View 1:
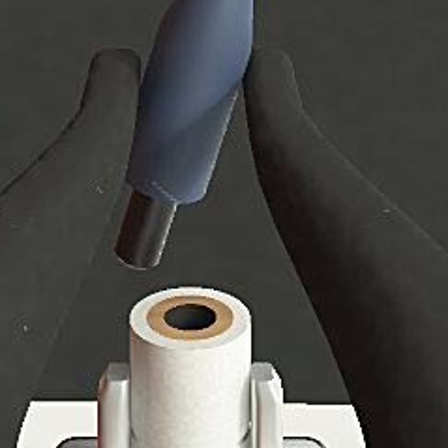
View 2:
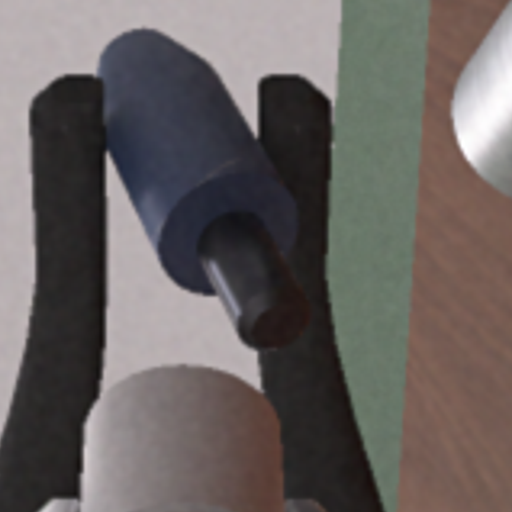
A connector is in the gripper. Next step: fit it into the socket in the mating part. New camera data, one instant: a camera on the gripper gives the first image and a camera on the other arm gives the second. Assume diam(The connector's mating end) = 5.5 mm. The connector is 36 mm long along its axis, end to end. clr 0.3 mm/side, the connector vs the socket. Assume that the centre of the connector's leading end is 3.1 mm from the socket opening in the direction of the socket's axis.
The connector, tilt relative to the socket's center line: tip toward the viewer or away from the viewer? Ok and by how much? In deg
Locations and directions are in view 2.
toward, 4°
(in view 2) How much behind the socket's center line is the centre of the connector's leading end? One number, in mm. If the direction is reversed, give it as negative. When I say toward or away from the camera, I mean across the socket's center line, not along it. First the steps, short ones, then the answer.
View 2: tip at (278, 326), socket at (182, 436)
View 1: tip at (134, 260), socket at (190, 317)
Let g be the gap along the axis, d the offset away from view 2's camera, and s the offset to the right in view 2
s ≈ 6.8 mm
In view 2 it looks 7.3 mm out along the axis: 0.72 g - 0.69 d + 0.02 s = 7.3
In view 1 it looks 6.2 mm out along the axis: 0.88 g - 0.48 d + 0.02 s = 6.2
Solving: g = 2.8 mm, d = -7.4 mm
Answer: -7.4
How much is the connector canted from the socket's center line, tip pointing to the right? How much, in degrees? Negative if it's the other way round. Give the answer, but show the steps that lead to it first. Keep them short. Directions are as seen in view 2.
Tip at (278, 326)
30 mm back along its center line: (157, 102)
If it were straight, that would be at (262, 70)
The difference has a component of 105.7 px to the left
At about 12.15 px/mm, that's 105.7 / 12.15 = 8.7 mm
Its rear end leans asin(8.7 / 30) = 17° that way, so its tip points to the right
Answer: +17
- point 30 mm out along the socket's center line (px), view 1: (190, 56)
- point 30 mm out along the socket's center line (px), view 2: (182, 164)
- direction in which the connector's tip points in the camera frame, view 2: [0.29, 0.42, -0.86]
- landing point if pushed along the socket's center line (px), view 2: (280, 359)
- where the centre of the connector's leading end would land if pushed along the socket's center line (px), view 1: (134, 285)
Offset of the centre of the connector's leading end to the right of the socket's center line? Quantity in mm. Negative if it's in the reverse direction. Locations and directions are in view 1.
-6.4
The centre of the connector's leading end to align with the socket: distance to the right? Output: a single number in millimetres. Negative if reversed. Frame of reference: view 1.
+6.4
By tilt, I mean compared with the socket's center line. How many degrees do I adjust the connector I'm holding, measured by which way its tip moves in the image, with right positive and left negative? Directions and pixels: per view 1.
17°
